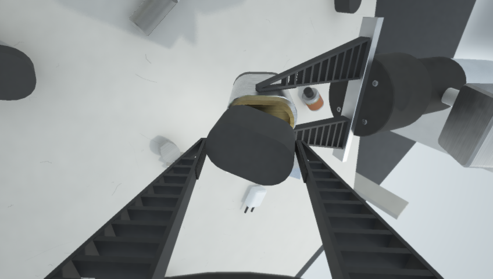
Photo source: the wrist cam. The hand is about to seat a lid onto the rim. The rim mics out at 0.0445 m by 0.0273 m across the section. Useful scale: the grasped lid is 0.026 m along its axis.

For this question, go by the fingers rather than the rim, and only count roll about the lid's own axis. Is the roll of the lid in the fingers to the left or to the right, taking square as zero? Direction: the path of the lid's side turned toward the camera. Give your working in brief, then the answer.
Across its leading end, its midline runs from [221, 119] to [293, 148]
Square in the fingers, that would run from [219, 129] to [296, 138]
So it's rolled about 17° to the right
Answer: Right
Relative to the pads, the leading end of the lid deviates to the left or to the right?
Right
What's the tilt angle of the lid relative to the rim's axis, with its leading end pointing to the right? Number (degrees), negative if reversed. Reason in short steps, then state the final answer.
Leading end at [256, 133]
20 mm back along its center line: [250, 150]
If it were straight, that would be at [257, 150]
The difference has a component of 6.7 px to the left
At about 1.79 px/mm, that's 6.7 / 1.79 = 3.7 mm
Its tail end leans asin(3.7 / 20) = 11° that way, so its leading end points to the right
Answer: 11
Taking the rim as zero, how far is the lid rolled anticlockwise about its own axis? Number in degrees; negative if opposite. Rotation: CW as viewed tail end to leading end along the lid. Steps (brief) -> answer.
Across its leading end, its midline runs from [221, 119] to [293, 148]
Matched to the rim, that would run from [219, 129] to [296, 138]
So it's rolled about 17° clockwise
Answer: -17
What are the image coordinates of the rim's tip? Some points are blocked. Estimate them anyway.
[261, 123]
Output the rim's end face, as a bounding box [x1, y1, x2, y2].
[229, 104, 294, 141]
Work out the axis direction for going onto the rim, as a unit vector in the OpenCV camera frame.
[0.04, -0.48, 0.87]
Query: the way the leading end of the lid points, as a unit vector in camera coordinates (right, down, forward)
[0.23, -0.49, 0.84]
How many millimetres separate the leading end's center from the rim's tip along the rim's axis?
14.9 mm
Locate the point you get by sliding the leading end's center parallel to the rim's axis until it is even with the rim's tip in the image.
[256, 123]
